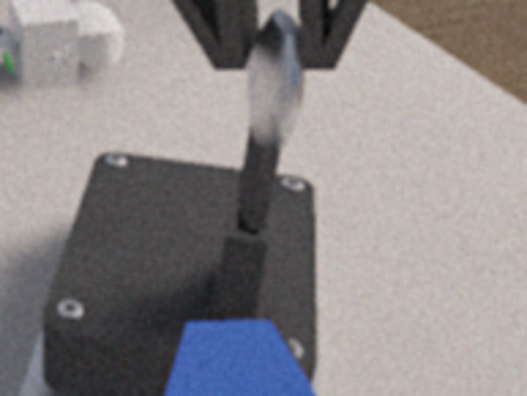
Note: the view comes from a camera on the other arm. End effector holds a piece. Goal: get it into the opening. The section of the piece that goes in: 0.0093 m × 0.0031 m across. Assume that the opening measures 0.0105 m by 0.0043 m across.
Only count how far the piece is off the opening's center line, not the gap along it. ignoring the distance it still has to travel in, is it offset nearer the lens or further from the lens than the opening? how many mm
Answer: nearer the lens, 5.5 mm

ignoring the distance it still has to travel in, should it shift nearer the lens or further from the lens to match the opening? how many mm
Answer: further from the lens, 5.5 mm

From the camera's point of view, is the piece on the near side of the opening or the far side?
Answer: The near side.

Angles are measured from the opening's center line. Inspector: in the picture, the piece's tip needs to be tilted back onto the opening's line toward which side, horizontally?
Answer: Right

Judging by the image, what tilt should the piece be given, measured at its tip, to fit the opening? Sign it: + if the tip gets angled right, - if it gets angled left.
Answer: 2°

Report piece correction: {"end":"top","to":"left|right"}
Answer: {"end":"top","to":"left"}

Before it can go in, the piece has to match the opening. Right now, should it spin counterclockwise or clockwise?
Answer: clockwise

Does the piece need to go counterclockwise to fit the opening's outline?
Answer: No

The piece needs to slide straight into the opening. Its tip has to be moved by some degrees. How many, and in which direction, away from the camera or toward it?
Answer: 8 degrees, toward the camera.

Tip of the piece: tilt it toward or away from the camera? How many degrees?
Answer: Toward, 8°

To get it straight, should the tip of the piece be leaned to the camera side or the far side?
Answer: Lean it 8° to the camera side.
